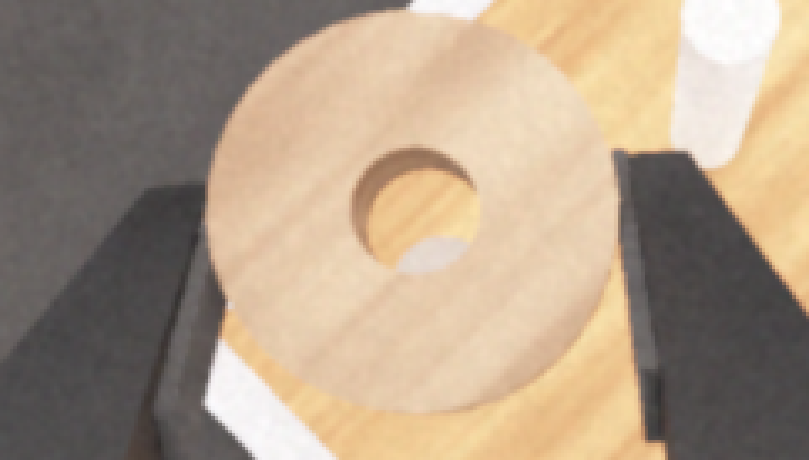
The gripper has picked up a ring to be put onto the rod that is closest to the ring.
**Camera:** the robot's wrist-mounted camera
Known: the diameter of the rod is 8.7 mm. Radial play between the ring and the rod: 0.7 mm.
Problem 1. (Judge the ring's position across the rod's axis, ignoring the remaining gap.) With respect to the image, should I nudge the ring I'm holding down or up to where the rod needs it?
down
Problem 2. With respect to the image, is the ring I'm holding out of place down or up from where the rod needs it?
up
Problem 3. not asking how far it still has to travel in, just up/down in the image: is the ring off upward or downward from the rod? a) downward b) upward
b
